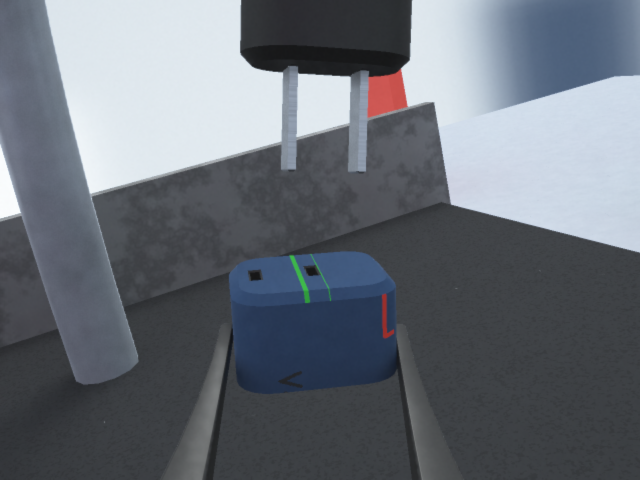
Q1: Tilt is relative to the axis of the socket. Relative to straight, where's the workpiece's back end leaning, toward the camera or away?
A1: It's leaning away from the camera.

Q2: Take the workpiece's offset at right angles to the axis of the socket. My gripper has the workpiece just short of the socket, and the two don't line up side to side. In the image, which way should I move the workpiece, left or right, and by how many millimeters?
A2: Left, 8.7 mm

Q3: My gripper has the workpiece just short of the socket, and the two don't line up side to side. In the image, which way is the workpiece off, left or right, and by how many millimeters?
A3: Right, 8.7 mm

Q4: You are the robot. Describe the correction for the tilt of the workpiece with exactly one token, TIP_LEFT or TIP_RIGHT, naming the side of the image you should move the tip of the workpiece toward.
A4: TIP_RIGHT

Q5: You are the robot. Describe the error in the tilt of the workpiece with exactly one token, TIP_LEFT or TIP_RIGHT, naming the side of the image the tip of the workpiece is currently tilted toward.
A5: TIP_LEFT

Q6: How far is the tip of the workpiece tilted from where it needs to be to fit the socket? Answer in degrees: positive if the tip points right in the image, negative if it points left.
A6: -4°

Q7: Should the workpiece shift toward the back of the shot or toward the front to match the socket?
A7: Toward the back

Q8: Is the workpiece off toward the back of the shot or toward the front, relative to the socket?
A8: Toward the front
